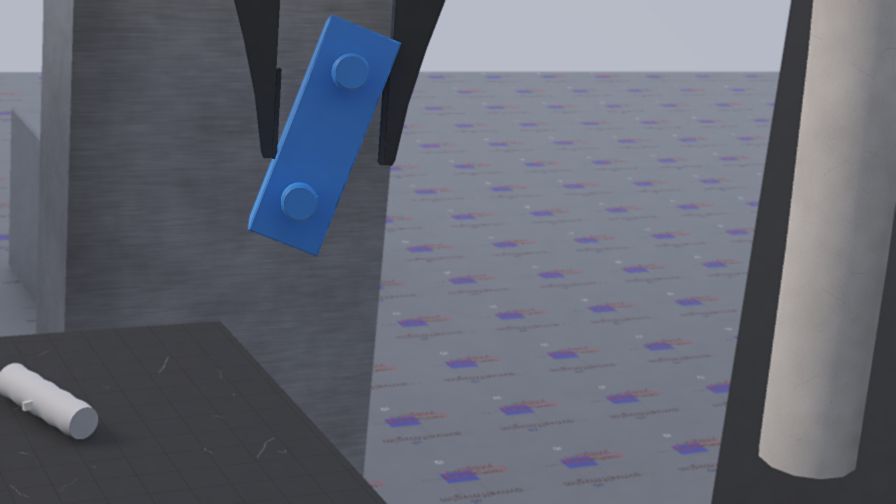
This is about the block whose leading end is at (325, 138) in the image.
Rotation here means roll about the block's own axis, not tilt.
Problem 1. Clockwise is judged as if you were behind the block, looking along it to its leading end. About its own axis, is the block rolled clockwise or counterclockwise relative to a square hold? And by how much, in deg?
18 deg counterclockwise
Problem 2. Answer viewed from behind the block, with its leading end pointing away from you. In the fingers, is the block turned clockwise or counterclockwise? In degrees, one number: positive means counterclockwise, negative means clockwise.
18
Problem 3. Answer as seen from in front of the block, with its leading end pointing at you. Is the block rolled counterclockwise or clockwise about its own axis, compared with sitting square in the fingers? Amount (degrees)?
18 deg clockwise
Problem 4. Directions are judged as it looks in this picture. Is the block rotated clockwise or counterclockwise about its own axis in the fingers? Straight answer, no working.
Clockwise
